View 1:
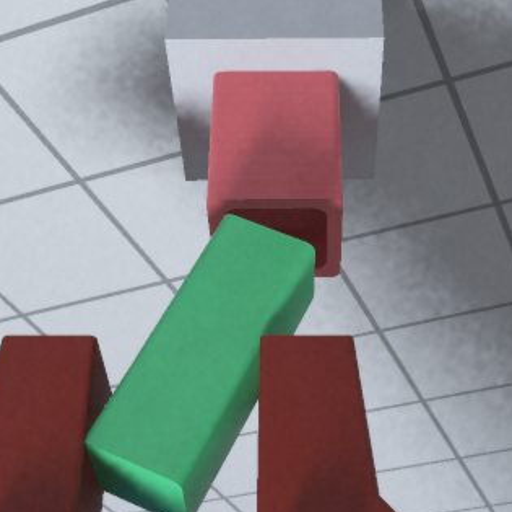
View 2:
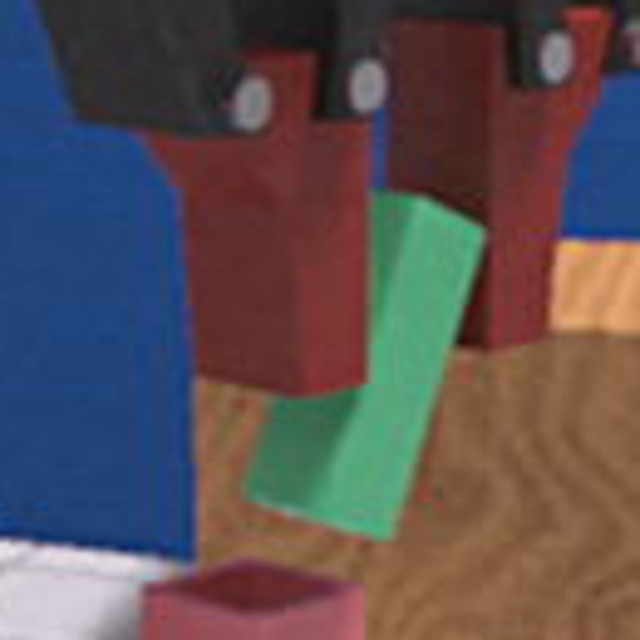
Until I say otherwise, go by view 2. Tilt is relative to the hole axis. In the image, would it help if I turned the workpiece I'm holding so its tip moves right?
Yes

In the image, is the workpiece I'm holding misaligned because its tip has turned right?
No

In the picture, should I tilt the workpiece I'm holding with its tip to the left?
No

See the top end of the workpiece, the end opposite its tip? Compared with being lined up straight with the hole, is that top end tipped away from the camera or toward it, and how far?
Away from the camera, 18.8 degrees.

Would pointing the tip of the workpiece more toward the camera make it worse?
Yes

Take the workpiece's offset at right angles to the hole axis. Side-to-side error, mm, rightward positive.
6 mm

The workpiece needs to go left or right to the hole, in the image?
Left

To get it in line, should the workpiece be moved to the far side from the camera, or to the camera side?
To the far side from the camera, 5 mm.

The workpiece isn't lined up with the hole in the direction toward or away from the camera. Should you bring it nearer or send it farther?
Farther
